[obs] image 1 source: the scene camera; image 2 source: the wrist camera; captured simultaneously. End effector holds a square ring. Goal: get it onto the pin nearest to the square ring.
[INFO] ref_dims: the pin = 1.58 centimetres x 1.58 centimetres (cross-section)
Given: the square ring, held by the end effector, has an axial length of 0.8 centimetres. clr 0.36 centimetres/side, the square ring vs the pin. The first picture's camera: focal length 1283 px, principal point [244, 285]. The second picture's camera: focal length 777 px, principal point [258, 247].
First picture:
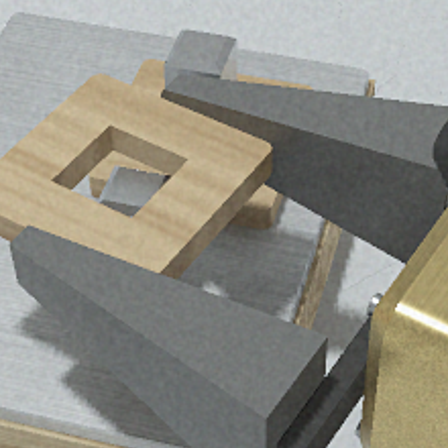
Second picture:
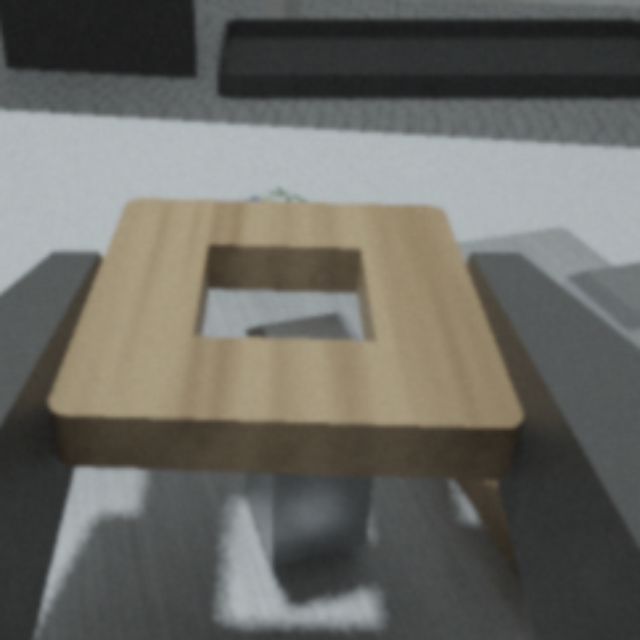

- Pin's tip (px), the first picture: [134, 187]
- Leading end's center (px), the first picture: [123, 195]
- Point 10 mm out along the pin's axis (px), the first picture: [131, 156]
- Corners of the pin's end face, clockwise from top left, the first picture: [119, 166], [165, 174], [150, 208], [103, 199]
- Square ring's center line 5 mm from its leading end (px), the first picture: [121, 179]
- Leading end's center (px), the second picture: [282, 336]
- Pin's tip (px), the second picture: [311, 341]
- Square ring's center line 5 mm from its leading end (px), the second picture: [283, 307]
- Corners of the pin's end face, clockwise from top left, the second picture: [260, 324], [336, 312], [365, 359], [284, 374]
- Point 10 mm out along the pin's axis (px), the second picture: [314, 282]
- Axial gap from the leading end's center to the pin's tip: 1 mm
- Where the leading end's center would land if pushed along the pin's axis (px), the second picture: [282, 339]
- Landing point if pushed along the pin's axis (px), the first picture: [123, 197]

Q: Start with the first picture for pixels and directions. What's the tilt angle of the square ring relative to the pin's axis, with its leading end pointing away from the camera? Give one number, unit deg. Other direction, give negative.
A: -1

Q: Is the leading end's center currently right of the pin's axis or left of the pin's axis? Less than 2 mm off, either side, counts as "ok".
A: Left

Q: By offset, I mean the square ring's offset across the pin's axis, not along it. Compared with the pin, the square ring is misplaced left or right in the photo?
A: Left

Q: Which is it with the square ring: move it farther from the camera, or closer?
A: Move it farther from the camera, 3 mm.

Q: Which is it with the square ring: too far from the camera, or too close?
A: Too close to the camera, 3 mm.

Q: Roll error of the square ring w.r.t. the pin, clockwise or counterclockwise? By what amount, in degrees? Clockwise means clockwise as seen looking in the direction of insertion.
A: 17° clockwise
